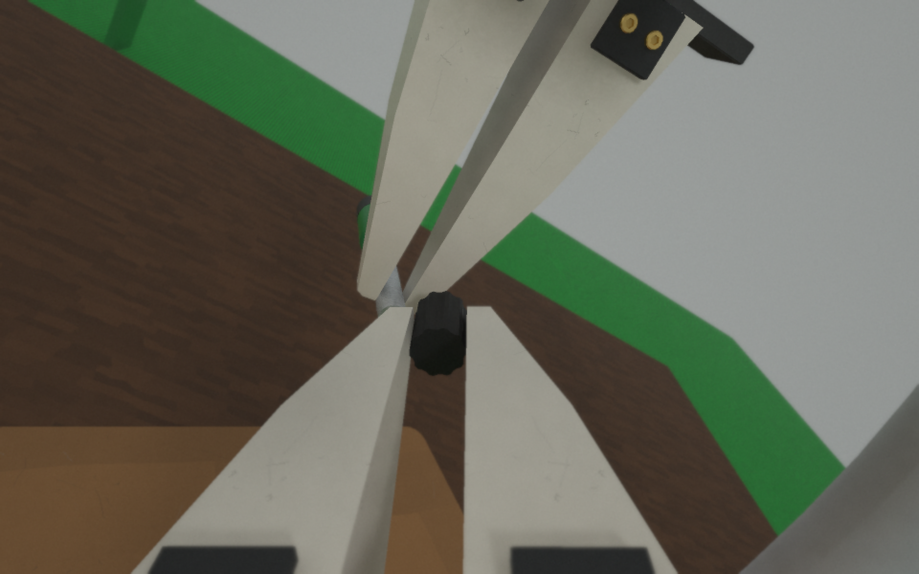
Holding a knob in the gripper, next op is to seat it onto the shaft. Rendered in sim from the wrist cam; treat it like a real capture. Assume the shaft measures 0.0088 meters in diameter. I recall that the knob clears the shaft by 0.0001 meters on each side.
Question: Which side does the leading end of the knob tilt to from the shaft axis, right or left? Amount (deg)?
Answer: Right, 11.6 degrees
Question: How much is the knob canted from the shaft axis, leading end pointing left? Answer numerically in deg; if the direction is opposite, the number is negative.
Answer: -11.6
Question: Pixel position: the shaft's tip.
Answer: x=392, y=318
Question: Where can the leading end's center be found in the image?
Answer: x=441, y=313
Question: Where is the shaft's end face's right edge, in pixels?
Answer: x=407, y=314
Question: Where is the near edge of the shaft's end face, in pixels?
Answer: x=389, y=305
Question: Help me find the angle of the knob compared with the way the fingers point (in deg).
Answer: 0.0 degrees
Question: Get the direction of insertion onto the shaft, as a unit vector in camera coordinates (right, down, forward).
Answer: [-0.19, -0.44, 0.88]
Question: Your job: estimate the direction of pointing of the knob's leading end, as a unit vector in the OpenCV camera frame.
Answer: [0.02, -0.45, 0.89]
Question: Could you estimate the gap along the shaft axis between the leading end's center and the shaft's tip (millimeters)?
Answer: 3 mm
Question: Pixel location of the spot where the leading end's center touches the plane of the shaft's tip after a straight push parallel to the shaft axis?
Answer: x=440, y=308
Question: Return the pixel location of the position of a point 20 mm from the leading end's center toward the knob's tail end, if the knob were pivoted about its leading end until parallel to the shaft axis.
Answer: x=453, y=349
